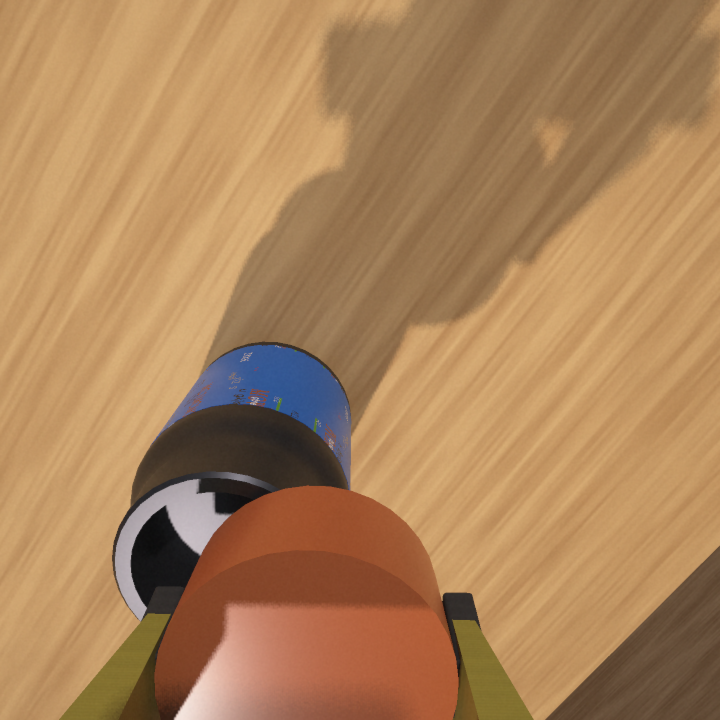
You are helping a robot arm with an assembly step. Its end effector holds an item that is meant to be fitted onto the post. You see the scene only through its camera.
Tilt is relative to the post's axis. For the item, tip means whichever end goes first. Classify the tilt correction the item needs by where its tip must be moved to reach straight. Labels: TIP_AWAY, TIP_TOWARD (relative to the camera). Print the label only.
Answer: TIP_TOWARD
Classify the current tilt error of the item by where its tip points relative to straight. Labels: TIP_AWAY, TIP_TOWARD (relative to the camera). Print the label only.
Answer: TIP_AWAY
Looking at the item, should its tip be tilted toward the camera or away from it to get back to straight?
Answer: toward
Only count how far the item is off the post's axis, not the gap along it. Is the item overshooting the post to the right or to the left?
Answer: right
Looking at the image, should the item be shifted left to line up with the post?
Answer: Yes
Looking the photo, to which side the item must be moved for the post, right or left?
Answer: Left
